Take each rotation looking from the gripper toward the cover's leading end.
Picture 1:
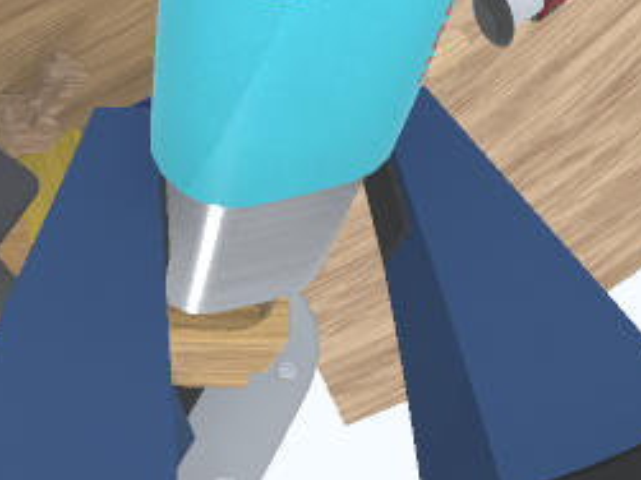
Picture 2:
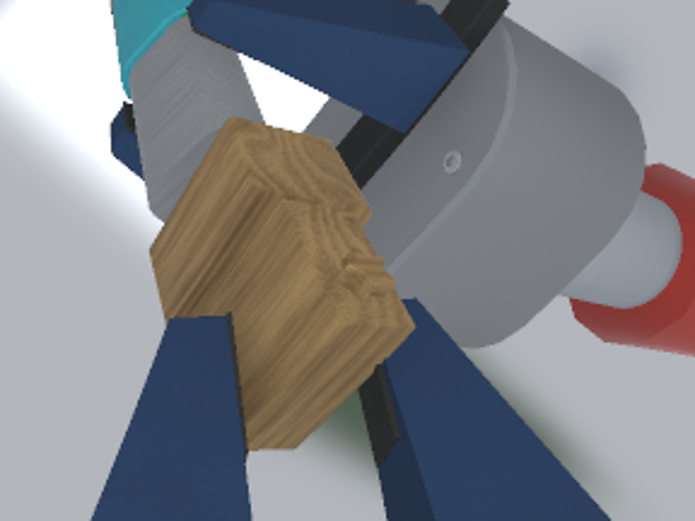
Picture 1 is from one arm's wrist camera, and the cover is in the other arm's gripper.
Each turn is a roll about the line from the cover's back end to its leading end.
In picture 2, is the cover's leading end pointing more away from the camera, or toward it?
Away
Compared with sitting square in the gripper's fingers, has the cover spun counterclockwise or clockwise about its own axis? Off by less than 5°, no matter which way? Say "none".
Clockwise
